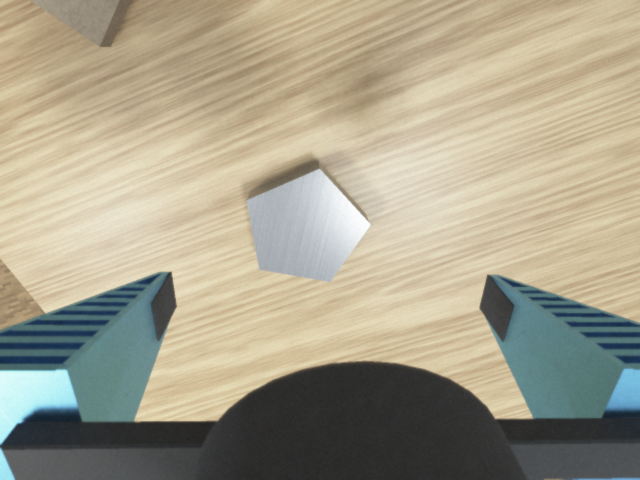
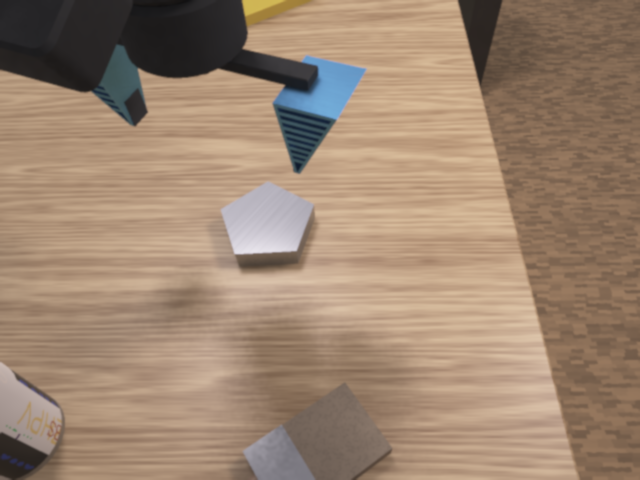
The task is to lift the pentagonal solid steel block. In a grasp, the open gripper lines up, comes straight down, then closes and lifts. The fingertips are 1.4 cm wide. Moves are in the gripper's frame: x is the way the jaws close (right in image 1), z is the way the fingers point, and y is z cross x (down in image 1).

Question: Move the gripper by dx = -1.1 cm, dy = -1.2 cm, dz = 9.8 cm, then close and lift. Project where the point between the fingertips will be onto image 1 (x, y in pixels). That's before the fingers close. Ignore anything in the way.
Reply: (300, 174)

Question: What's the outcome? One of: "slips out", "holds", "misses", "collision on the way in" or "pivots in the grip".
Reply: slips out

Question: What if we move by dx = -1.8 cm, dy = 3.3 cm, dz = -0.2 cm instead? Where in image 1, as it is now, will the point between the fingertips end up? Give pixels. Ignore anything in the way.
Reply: (279, 369)

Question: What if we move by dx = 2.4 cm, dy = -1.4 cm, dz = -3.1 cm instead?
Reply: (436, 311)

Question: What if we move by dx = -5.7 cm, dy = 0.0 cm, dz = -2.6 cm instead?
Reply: (125, 341)

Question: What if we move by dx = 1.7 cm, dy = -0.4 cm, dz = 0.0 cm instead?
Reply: (382, 281)

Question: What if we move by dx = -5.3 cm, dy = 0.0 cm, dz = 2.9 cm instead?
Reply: (192, 250)

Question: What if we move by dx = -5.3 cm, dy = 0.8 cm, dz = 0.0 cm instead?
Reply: (174, 309)

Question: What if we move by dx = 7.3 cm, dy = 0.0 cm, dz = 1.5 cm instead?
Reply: (520, 269)
